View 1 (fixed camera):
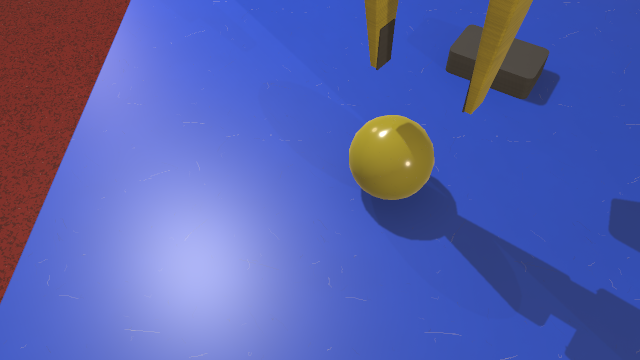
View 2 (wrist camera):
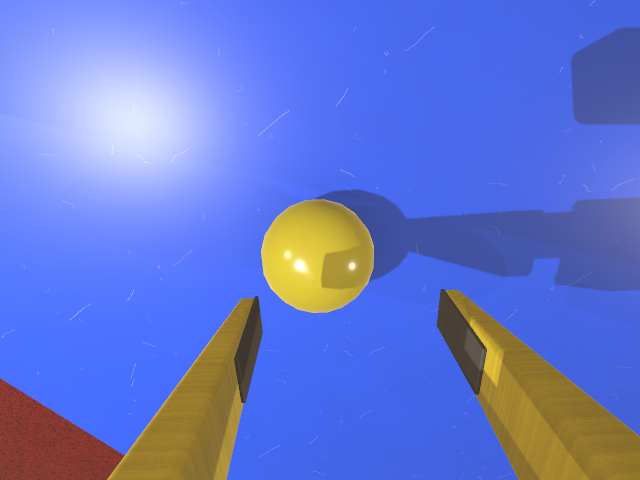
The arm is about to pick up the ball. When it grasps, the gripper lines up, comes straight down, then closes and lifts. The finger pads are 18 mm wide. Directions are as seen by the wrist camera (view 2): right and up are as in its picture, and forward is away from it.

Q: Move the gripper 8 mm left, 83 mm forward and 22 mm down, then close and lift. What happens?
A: A finger catches its edge, and pushes it aside.

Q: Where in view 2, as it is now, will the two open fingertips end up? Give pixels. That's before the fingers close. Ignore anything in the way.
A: (271, 319) and (380, 315)
